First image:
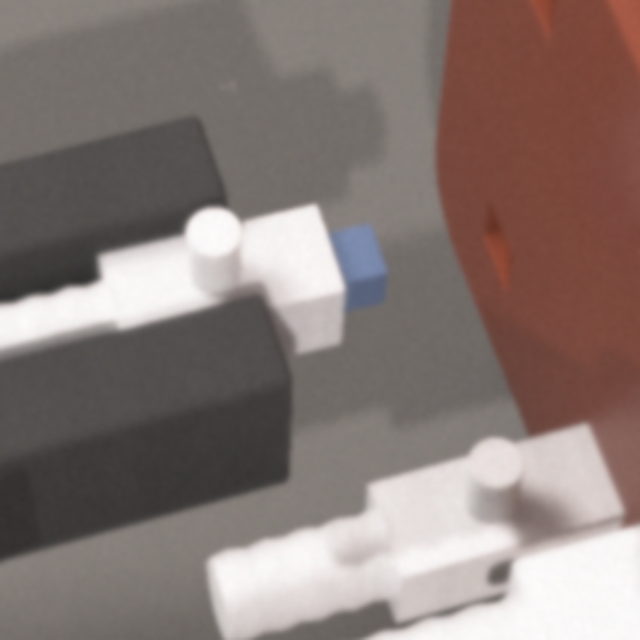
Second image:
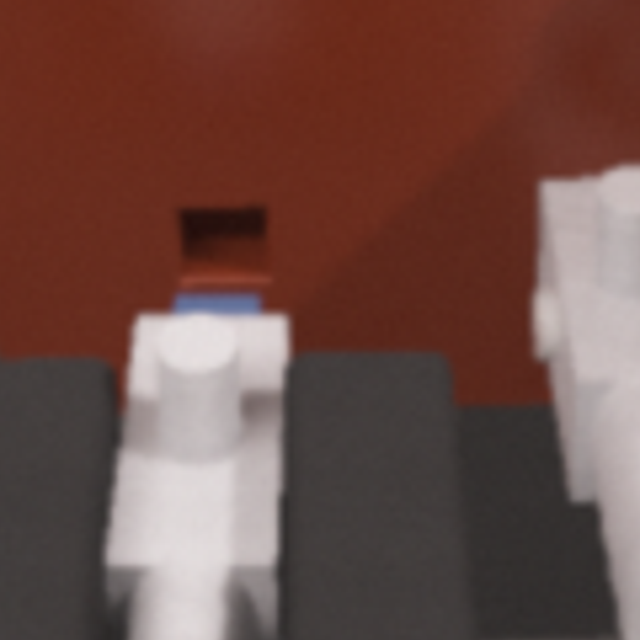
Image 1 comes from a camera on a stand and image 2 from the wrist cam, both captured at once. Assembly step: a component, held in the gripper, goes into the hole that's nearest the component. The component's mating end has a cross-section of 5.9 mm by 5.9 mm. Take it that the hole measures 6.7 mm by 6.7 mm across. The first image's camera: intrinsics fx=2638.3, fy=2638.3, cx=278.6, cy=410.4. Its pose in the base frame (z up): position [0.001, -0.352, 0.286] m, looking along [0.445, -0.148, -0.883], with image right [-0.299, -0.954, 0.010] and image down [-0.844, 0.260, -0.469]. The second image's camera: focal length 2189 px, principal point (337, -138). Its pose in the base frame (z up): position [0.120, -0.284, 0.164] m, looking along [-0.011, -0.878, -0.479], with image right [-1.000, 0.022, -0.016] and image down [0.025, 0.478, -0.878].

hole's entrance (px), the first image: (497, 245)
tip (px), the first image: (378, 263)
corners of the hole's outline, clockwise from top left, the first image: (489, 201), (511, 255), (506, 289), (484, 236)
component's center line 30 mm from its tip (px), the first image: (84, 332)
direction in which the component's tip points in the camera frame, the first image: [0.96, -0.23, 0.14]
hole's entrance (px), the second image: (224, 245)
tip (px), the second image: (219, 327)
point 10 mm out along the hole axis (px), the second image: (220, 333)
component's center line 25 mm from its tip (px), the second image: (196, 602)
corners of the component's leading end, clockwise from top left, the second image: (175, 294), (259, 294), (261, 359), (179, 359)
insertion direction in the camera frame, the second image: [-0.02, -0.48, 0.88]
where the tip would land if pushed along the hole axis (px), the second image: (223, 214)
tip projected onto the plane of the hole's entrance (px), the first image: (500, 230)
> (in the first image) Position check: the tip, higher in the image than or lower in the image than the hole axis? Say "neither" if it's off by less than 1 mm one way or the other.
higher
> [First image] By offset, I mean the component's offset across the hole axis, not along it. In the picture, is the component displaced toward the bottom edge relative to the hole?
No
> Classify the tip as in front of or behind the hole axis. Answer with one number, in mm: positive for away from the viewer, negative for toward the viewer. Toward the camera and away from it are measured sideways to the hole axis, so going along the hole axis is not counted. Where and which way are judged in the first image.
-2.7
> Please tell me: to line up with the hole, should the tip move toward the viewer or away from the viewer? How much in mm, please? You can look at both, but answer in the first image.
away, 2.7 mm
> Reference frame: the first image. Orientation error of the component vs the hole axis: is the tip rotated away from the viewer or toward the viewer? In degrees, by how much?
toward, 1 degree
